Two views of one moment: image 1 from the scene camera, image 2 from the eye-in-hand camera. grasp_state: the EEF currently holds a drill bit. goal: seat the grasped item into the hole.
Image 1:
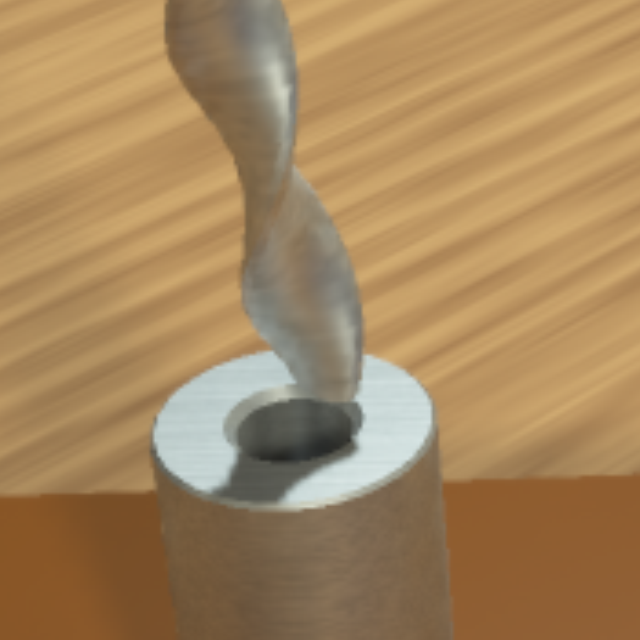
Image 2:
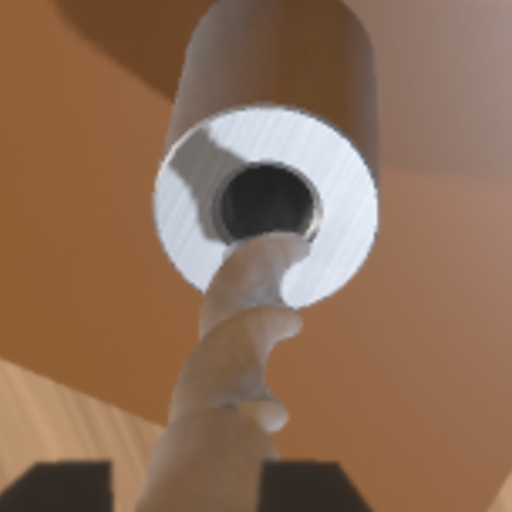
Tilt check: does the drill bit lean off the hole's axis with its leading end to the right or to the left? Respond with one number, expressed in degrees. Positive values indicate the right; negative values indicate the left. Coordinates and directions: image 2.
2
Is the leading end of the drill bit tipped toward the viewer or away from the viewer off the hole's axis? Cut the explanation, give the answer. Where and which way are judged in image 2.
away
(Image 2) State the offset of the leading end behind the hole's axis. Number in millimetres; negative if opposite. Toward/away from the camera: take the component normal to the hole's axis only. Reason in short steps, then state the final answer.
Image 2: leading end at (266, 252), hole at (266, 212)
Image 1: leading end at (322, 375), hole at (293, 422)
Let g be the gap along the axis, d the offset away from image 2's camera, and s the offset to the right in image 2
s ≈ 0.4 mm
In image 2 it looks 4.0 mm out along the axis: 0.4 g + 0.92 d = 4.0
In image 1 it looks 3.4 mm out along the axis: 0.83 g + 0.12 d + 0.54 s = 3.4
Solving: g = 3.4 mm, d = 2.9 mm
=> 2.9
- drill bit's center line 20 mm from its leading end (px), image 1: (263, 165)
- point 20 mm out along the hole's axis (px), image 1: (269, 200)
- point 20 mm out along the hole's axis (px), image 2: (258, 302)
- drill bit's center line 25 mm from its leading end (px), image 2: (247, 334)
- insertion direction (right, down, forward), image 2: [0.01, -0.40, 0.92]
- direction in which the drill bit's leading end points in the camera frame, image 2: [0.03, -0.25, 0.97]
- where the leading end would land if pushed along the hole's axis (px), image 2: (268, 238)
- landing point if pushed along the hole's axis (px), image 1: (326, 412)
